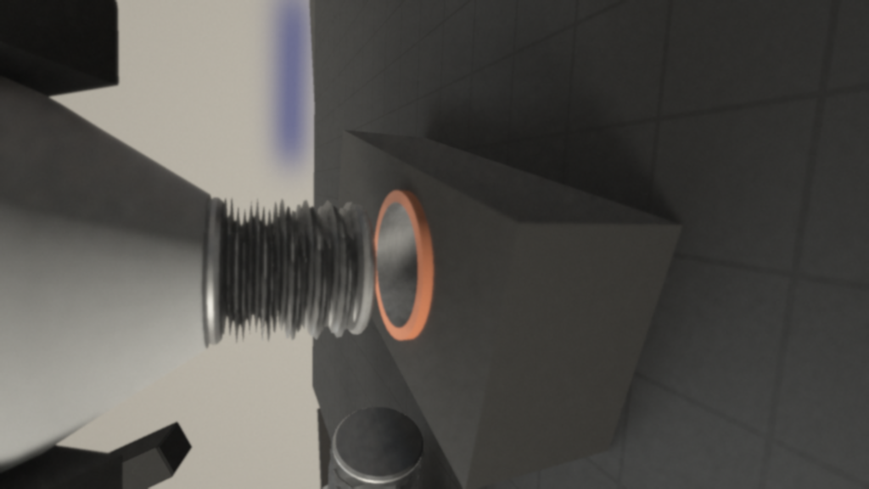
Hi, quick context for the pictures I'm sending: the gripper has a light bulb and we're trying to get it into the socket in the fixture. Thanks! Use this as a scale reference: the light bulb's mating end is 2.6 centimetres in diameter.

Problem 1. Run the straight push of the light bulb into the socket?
Not yet. Move the light bulb 1 mm toward the top of the picture and 5 mm away from the viewer. Then slide it straight in.
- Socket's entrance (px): (394, 264)
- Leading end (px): (359, 268)
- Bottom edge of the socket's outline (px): (396, 327)
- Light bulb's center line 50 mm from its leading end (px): (24, 272)
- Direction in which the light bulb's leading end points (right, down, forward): [0.91, 0.01, 0.41]
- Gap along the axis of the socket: 9 mm
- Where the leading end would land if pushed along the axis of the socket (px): (402, 267)
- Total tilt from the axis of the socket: 1°
